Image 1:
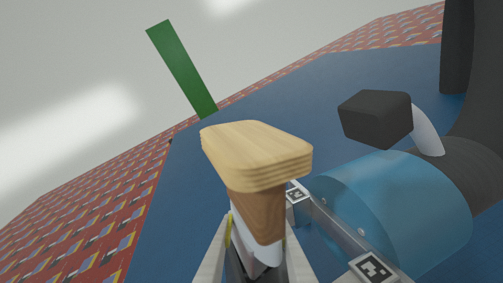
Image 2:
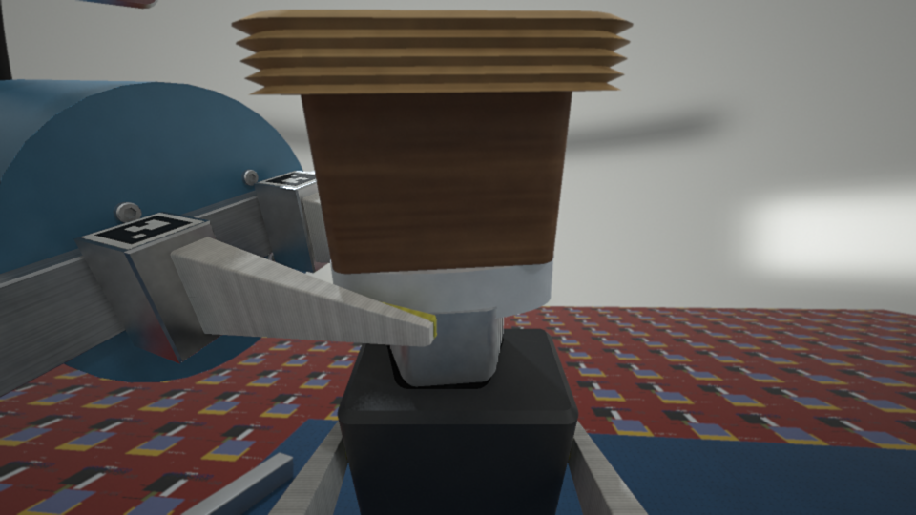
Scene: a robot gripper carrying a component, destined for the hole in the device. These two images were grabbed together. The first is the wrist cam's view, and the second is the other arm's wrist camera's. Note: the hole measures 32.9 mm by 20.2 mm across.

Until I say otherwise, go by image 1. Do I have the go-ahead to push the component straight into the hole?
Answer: No. Turn the component 5 degrees clockwise, as seen from its tail end. Move the component 1.1 mm to the near side. Then guide it straight in.
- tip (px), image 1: (254, 250)
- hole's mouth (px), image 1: (254, 252)
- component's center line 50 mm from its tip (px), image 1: (249, 175)
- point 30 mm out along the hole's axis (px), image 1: (253, 209)
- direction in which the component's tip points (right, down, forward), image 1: [0.05, 0.94, 0.34]
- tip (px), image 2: (447, 357)
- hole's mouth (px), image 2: (443, 358)
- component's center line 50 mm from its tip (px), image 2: (441, 159)
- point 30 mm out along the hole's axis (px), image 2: (441, 255)
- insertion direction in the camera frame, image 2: [0.00, 0.89, 0.46]
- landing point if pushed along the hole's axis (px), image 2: (447, 359)
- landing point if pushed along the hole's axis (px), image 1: (254, 250)
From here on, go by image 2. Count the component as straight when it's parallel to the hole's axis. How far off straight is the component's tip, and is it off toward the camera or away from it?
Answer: 2°, toward the camera
